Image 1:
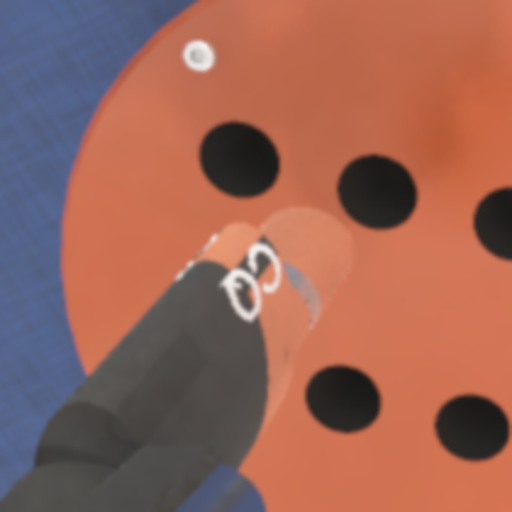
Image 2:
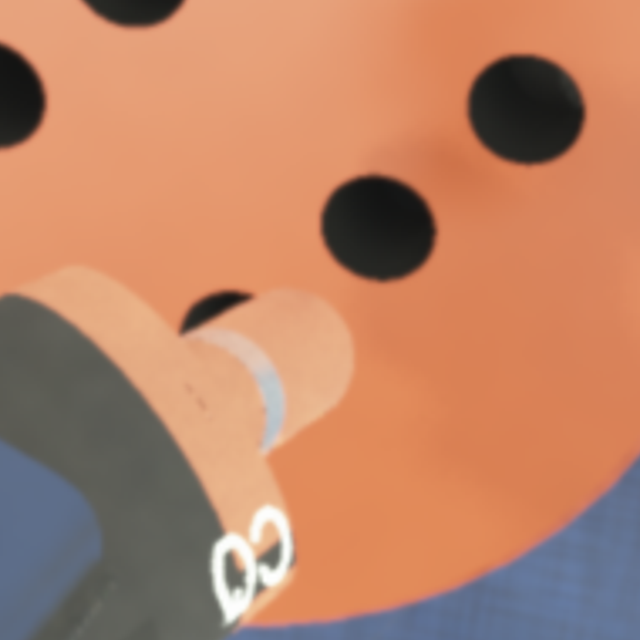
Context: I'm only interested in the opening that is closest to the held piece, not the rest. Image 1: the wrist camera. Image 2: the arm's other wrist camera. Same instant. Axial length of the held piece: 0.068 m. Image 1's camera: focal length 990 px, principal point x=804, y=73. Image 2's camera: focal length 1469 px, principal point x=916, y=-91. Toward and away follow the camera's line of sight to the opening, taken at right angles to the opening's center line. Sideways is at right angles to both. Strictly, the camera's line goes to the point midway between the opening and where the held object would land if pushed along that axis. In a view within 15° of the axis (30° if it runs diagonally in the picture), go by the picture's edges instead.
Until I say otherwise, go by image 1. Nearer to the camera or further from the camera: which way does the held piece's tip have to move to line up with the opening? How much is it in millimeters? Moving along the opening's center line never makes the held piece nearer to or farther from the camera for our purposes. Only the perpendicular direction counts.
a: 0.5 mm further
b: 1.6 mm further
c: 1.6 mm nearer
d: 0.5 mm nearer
b
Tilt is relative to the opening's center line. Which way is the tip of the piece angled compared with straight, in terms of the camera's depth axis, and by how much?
Toward the camera, 9°
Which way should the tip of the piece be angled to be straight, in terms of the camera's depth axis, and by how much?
Away from the camera, 9°
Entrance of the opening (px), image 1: x=377, y=192
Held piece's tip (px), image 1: x=310, y=243
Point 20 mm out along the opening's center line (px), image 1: x=322, y=237
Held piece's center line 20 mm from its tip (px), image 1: x=239, y=337
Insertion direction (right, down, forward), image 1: [0.00, -0.23, 0.97]
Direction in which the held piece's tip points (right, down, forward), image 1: [0.01, -0.45, 0.89]
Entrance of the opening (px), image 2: x=378, y=228
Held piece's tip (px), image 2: x=296, y=351
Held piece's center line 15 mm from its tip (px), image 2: x=198, y=411
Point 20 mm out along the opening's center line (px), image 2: x=310, y=311
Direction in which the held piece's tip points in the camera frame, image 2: [0.19, -0.07, 0.98]
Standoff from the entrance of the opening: 25.3 mm
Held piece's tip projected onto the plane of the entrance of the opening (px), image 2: x=383, y=240
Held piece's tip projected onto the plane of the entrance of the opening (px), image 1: x=382, y=185
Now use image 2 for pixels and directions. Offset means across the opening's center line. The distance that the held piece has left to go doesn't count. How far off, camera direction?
0.9 mm too far from the camera.
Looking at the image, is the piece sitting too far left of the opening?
No
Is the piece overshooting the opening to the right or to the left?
right
